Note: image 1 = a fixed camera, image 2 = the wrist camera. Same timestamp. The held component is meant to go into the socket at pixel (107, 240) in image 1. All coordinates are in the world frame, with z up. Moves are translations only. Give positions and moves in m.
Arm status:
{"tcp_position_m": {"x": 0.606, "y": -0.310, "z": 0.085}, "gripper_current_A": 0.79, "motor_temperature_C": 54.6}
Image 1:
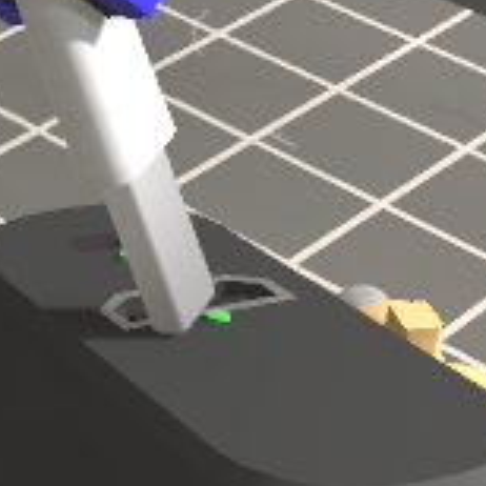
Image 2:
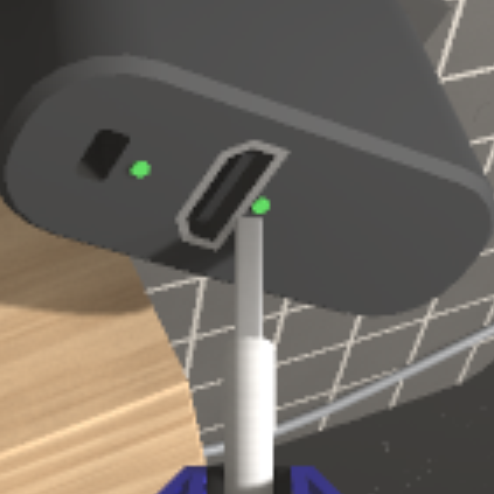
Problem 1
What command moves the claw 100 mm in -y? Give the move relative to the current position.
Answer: {"x": 0.000, "y": -0.100, "z": 0.000}
